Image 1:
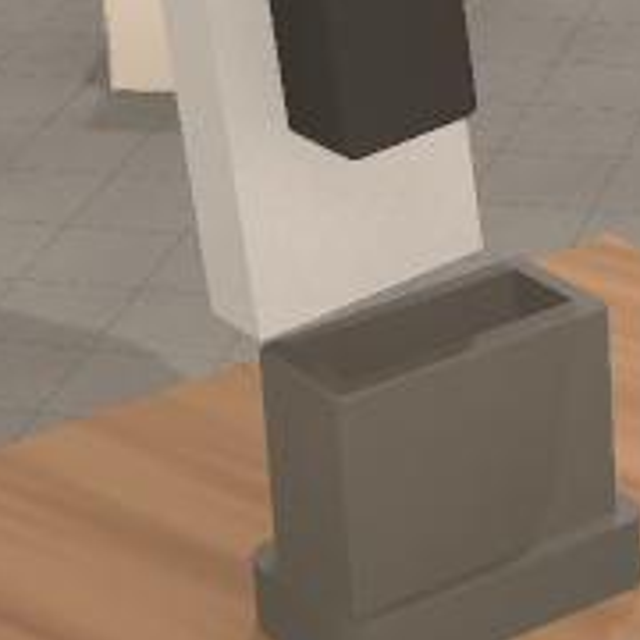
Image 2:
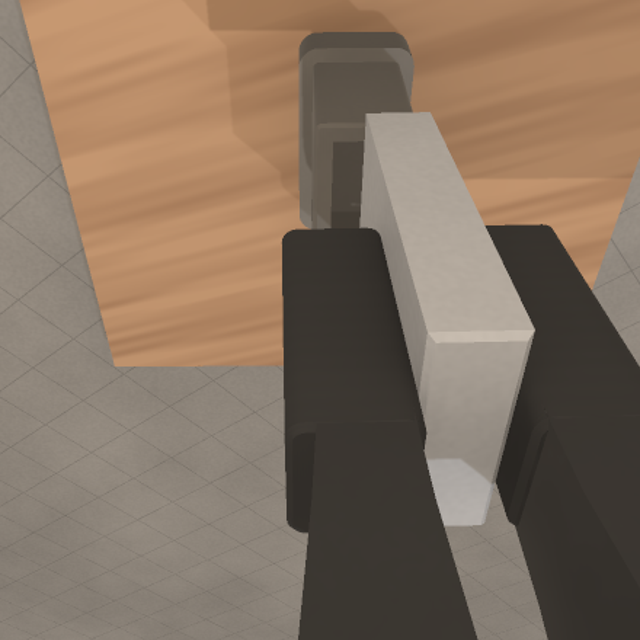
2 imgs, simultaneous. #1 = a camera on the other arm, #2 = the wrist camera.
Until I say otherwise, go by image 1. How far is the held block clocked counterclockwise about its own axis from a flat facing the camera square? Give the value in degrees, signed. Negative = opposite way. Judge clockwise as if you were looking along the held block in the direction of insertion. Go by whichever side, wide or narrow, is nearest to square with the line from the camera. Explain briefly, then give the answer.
Across its leading end, its midline runs from (242, 330) to (452, 243)
Square to the camera, that would run from (223, 303) to (476, 268)
So it's rolled about 30° counterclockwise
So: 30
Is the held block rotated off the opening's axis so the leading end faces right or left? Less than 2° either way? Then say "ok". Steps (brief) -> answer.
Leading end at (349, 286)
10 mm back along its center line: (332, 172)
If it were straight, that would be at (341, 171)
The difference has a component of 8.8 px left
At about 12.66 px/mm, that's 8.8 / 12.66 = 0.7 mm
Its rear end leans asin(0.7 / 10) = 4° that way, so its leading end points right
So: right
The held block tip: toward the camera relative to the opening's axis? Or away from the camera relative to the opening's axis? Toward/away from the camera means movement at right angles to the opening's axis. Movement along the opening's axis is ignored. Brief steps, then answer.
Image 1: leading end at (349, 286), opening at (433, 323)
Image 2: leading end at (390, 195), opening at (360, 217)
Let g be the gap along the axis, d the offset away from image 1's camera, and s the offset to the right in image 1
s ≈ -6.6 mm
In image 1 it looks 3.3 mm out along the axis: 0.9 g + 0.44 d + 0.01 s = 3.3
In image 2 it looks 3.9 mm across the axis (right is positive): 0.74 d - 0.67 s = 3.9
Solving: g = 4.1 mm, d = -0.7 mm
So: toward
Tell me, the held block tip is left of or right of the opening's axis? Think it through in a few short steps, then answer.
Leading end at (349, 286), opening at (433, 323)
Gap along the axis ≈ 4.1 mm
Pushed straight in, it lands at (352, 331)
Its miss has a component of 81.6 px left
Scale that way ≈ 12.43 px/mm
Offset = 81.6 / 12.43 = 6.6 mm
So: left
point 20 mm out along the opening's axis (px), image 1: (419, 93)
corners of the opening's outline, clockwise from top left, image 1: (291, 346), (514, 268), (573, 300), (347, 381)
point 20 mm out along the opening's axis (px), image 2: (373, 320)
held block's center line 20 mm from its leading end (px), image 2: (418, 294)
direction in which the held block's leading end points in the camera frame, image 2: [-0.02, -0.59, 0.80]
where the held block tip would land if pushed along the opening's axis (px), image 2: (387, 178)
